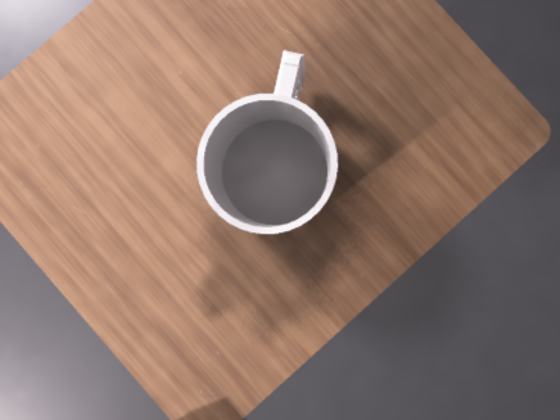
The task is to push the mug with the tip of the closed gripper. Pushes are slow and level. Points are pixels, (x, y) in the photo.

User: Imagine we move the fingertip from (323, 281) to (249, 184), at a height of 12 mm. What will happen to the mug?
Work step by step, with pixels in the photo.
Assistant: In the photo, it goes mostly up.
The center of mass is at (274, 159).
The push's line passes left of the center of mass.
Pushing up, left of the center of mass, turns it clockwise.
Answer: It slides, and turns clockwise by about 40° (seen from above).
